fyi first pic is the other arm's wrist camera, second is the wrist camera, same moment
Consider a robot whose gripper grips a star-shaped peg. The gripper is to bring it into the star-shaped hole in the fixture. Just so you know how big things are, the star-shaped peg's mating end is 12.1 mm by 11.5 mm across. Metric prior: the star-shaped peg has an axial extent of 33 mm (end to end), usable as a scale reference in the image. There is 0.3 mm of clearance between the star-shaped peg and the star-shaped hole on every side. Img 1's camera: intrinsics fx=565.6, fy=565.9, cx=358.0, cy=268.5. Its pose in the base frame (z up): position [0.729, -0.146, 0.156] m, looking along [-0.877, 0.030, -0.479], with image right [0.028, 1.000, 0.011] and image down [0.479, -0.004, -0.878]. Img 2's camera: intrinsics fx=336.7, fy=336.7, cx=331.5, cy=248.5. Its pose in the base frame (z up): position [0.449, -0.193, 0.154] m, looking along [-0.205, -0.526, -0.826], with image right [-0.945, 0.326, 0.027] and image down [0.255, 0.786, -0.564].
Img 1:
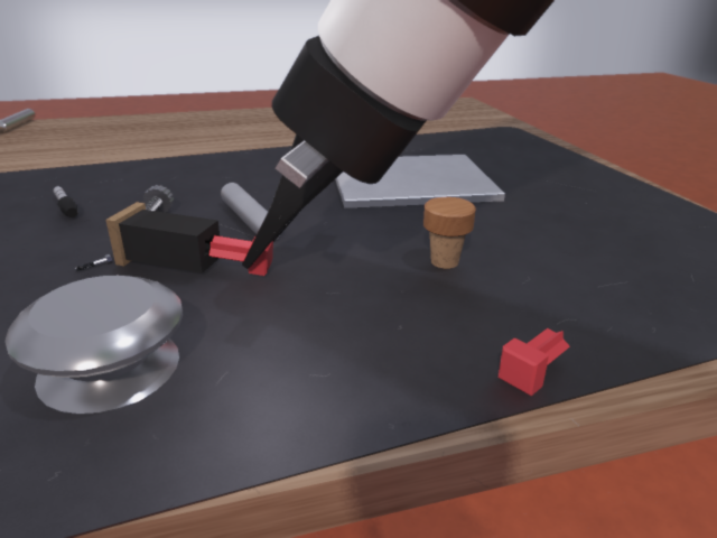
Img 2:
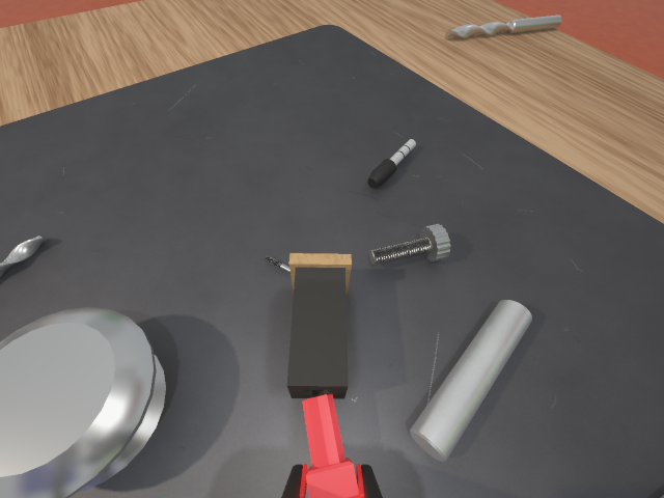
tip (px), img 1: (212, 247)
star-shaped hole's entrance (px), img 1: (210, 246)
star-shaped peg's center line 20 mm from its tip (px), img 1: (247, 252)
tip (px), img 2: (317, 397)
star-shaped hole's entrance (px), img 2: (317, 392)
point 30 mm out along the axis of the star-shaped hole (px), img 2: (315, 487)
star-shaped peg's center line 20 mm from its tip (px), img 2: (327, 456)
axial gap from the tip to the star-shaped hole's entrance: 2 mm
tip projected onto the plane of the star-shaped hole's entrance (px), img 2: (317, 392)
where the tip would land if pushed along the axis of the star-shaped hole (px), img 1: (210, 246)

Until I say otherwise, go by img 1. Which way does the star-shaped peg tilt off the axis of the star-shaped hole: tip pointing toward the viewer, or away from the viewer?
toward

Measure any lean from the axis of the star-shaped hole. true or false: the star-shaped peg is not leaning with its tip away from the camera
true
